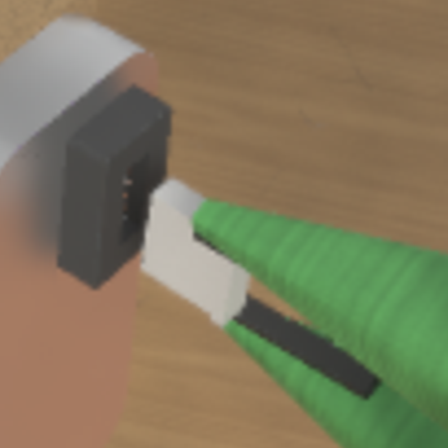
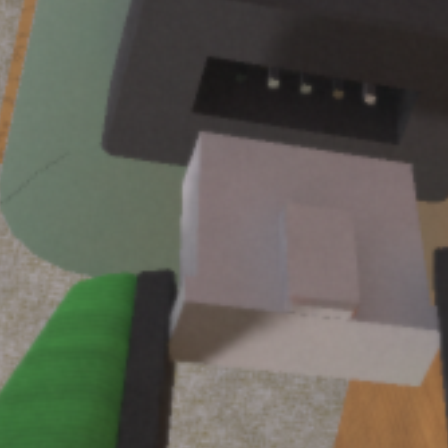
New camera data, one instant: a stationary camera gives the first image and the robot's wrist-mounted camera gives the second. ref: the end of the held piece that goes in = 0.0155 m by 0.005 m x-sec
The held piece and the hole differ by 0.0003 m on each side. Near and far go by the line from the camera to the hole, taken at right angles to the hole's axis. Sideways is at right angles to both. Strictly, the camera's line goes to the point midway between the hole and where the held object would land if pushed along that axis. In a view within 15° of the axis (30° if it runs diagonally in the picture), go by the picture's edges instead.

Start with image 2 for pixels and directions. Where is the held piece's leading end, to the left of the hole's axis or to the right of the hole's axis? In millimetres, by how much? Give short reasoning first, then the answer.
Leading end at (298, 170), hole at (306, 102)
Gap along the axis ≈ 5.2 mm
Pushed straight in, it lands at (297, 121)
Its miss has a component of 8.9 px left
Scale that way ≈ 13.49 px/mm
Offset = 8.9 / 13.49 = 0.7 mm
Final answer: Left, 0.7 mm
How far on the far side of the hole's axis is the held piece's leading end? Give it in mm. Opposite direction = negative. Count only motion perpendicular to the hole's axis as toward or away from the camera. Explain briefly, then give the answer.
Image 2: leading end at (298, 170), hole at (306, 102)
Image 1: leading end at (154, 222), hole at (134, 199)
Let g be the gap along the axis, d the offset away from image 2's camera, and s the offset to the right in image 2
s ≈ -0.7 mm
In image 2 it looks 4.8 mm out along the axis: 0.66 g + 0.75 d = 4.8
In image 1 it looks 4.2 mm out along the axis: 0.92 g - 0.17 d + 0.35 s = 4.2
Solving: g = 5.2 mm, d = 1.8 mm
Final answer: 1.8
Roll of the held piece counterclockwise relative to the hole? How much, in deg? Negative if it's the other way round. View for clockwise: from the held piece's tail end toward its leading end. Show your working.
Across its leading end, its midline runs from (191, 154) to (400, 185)
Matched to the hole, that would run from (191, 156) to (401, 183)
So it's rolled about 2° clockwise
Final answer: -2
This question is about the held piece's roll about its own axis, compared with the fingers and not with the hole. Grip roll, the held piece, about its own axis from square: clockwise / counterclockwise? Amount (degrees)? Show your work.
Across its leading end, its midline runs from (191, 154) to (400, 185)
Square in the fingers, that would run from (189, 181) to (405, 159)
So it's rolled about 20° clockwise
Final answer: Clockwise, 20 deg
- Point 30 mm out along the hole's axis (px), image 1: (303, 300)
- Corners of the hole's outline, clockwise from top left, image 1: (127, 170), (149, 151), (141, 227), (119, 247)
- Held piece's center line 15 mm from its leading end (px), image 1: (237, 275)
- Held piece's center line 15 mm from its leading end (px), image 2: (306, 339)
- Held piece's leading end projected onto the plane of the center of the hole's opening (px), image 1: (126, 205)
